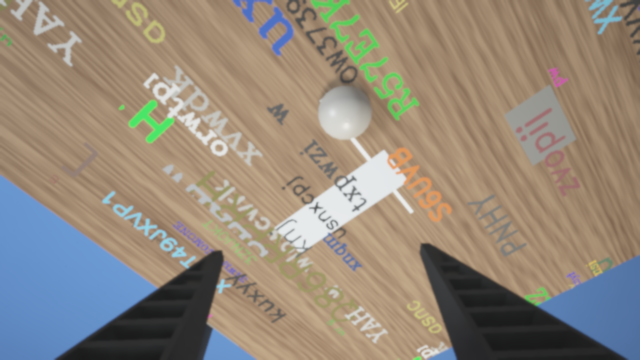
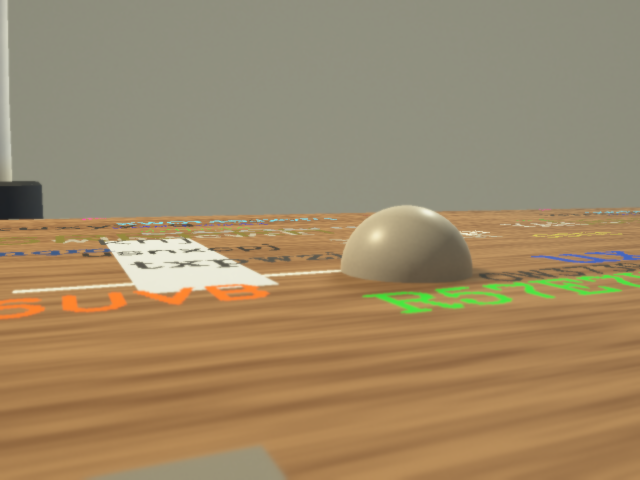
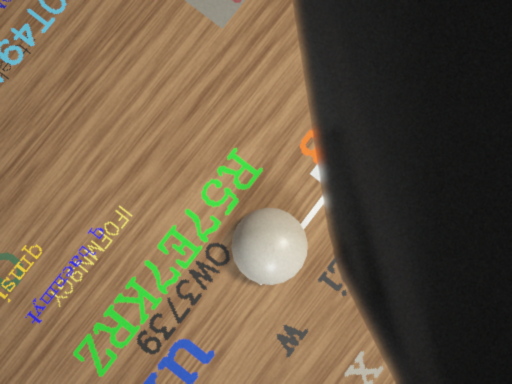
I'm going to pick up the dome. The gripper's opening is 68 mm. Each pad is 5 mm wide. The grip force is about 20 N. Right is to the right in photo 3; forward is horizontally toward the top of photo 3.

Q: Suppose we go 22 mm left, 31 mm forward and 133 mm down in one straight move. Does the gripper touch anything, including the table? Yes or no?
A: No
